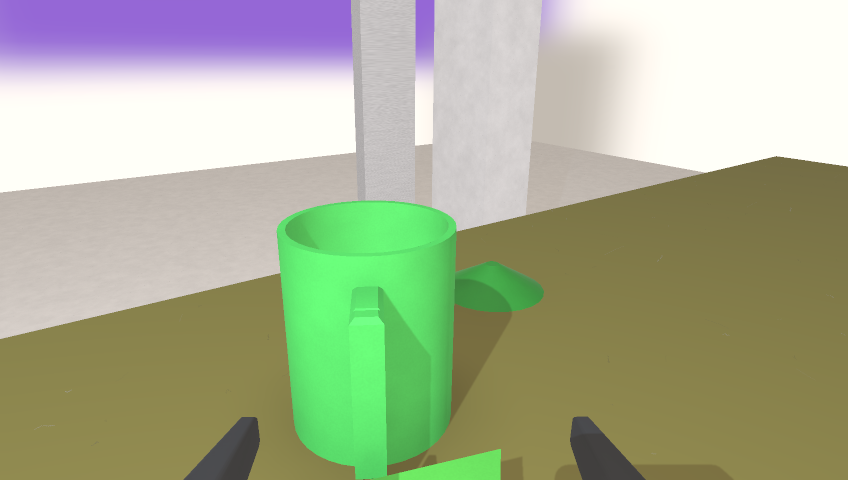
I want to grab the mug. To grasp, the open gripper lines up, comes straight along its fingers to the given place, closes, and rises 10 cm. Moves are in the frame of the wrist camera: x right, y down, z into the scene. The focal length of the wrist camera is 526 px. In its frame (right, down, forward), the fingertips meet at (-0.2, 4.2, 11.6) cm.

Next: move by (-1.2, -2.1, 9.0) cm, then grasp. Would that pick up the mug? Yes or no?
Yes
